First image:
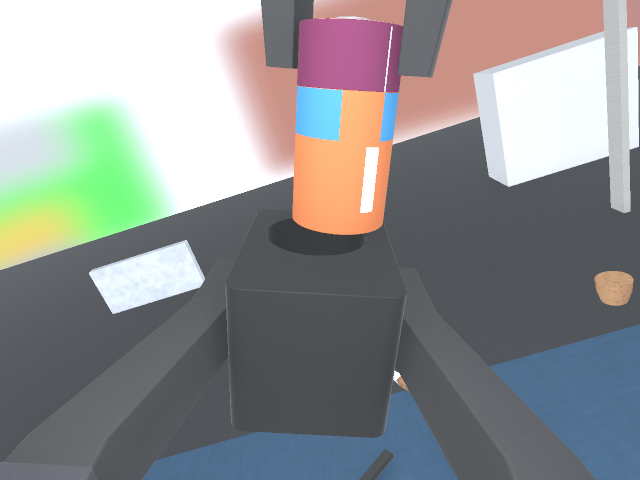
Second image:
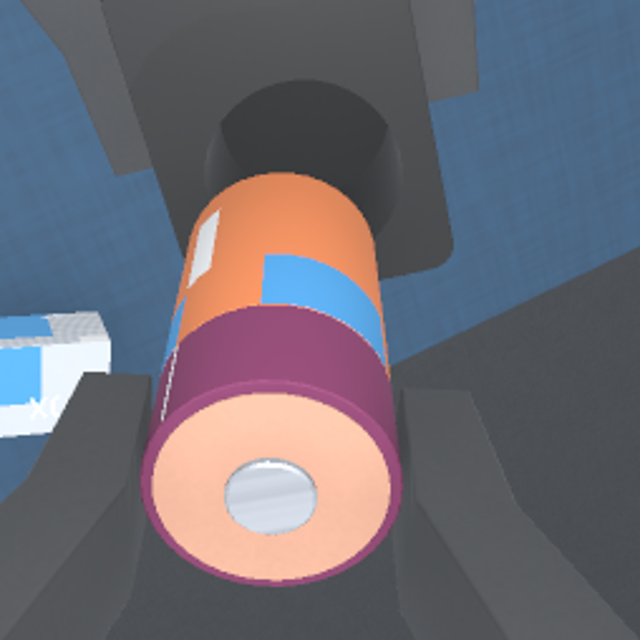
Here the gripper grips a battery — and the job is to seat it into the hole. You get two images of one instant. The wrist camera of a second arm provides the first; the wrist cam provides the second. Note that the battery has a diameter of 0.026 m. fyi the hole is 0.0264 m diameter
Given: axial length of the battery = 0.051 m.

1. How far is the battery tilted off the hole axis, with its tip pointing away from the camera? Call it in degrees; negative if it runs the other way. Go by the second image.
-2

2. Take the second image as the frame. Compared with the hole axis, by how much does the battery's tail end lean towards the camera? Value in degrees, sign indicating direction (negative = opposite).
-2

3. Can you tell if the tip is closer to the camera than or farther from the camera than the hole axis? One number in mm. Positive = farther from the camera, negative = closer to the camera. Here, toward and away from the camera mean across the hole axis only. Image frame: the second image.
11.9

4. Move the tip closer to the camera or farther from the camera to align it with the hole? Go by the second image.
Closer

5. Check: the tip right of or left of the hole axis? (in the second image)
Left
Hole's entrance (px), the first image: (316, 234)
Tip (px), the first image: (337, 219)
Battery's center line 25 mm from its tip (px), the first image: (344, 130)
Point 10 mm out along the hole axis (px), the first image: (318, 197)
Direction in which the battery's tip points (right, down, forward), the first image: [-0.06, 0.93, 0.37]
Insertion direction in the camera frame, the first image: [-0.06, 0.92, 0.40]
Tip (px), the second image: (281, 259)
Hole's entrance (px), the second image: (303, 177)
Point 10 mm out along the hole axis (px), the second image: (302, 206)
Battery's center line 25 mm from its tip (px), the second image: (277, 355)
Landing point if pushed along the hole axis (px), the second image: (281, 257)
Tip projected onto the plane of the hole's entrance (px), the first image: (337, 220)

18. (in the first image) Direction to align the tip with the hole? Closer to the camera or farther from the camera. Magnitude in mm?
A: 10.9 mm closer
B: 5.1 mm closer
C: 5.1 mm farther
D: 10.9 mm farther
A

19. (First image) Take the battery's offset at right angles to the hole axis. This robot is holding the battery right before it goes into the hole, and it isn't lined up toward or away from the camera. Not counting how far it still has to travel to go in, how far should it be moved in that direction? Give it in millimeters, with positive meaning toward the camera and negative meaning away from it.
+10.9 mm

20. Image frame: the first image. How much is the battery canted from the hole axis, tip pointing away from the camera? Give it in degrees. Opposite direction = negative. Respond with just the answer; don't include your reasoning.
-2

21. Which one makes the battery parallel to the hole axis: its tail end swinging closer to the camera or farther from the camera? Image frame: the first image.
Closer
